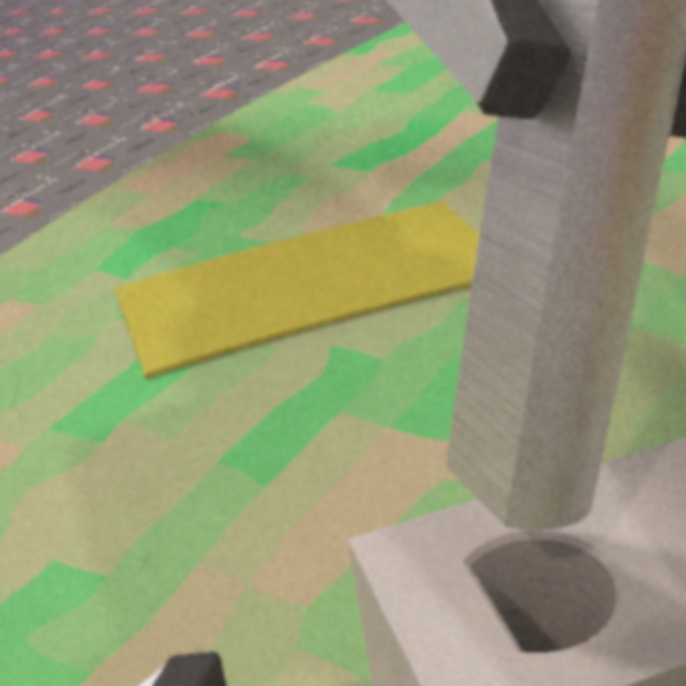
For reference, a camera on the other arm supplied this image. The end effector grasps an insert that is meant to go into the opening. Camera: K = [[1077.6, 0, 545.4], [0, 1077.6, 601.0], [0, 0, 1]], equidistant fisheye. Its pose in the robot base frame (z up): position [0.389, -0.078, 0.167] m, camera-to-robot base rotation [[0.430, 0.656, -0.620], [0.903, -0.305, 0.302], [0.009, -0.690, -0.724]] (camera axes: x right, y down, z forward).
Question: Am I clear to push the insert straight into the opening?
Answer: Not yet. Tilt the insert's top 9° left and 15° towards the camera, pivoting on its tip. Roll it 3° clockwise, as seen from its top. Move the insert 3.4 mm right and 7.1 mm towards the camera. Then slide it straight in.

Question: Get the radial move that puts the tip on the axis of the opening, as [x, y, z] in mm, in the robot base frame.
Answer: [7.9, 0.2, 0.0]

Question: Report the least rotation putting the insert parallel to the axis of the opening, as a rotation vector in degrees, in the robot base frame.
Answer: [15, 9, 0]

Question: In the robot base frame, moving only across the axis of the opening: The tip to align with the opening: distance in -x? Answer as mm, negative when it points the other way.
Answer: -7.9
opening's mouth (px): [537, 588]
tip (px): [513, 491]
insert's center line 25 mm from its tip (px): [541, 331]
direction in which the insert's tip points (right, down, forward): [-0.17, 0.84, 0.51]
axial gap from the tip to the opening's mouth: 13.4 mm
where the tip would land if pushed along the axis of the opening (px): [514, 556]
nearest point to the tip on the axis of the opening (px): [537, 523]
